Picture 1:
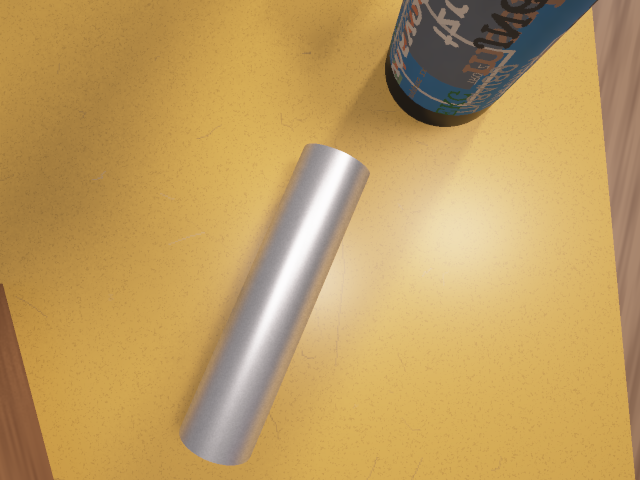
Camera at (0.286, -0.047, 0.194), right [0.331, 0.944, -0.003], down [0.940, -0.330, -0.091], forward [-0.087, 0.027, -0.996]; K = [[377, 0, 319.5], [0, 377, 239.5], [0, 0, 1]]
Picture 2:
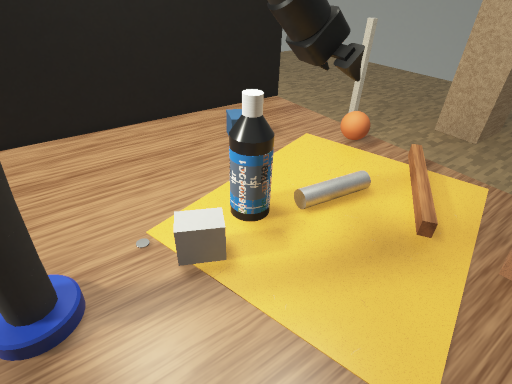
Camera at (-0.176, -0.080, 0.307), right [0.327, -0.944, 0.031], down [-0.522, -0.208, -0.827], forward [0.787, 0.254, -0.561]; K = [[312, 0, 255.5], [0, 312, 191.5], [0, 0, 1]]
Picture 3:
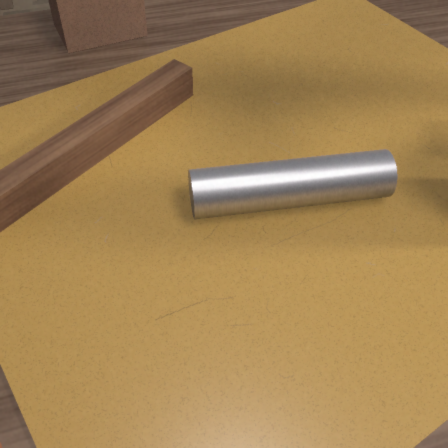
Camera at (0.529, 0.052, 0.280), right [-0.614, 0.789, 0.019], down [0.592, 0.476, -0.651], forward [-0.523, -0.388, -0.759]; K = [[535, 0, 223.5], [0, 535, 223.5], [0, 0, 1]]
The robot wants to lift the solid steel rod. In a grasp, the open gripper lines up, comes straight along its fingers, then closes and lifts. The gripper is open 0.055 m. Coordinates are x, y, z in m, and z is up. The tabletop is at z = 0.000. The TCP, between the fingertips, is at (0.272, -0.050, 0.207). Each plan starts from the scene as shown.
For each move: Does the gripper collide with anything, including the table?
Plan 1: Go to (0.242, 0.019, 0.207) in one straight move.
No.
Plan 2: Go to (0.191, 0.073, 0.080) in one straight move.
Yes.
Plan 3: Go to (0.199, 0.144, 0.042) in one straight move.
Yes.
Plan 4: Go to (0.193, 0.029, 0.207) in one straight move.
No.
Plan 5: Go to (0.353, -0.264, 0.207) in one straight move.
No.
